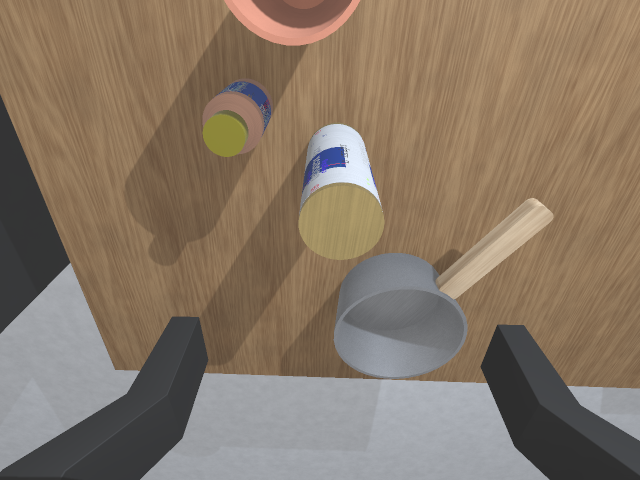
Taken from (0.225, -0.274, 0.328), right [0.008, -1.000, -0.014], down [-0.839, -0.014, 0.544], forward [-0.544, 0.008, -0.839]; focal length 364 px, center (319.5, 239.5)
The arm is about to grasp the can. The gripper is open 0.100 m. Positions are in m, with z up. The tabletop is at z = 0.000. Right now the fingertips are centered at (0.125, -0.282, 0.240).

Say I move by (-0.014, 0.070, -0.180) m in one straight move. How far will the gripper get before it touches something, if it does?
About 0.115 m
